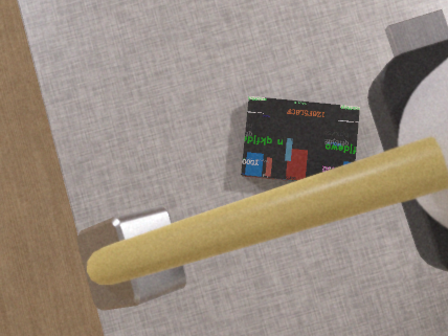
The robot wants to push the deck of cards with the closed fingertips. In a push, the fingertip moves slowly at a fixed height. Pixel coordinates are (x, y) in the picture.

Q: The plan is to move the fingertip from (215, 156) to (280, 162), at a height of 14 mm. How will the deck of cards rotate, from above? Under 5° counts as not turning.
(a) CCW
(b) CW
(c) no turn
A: a
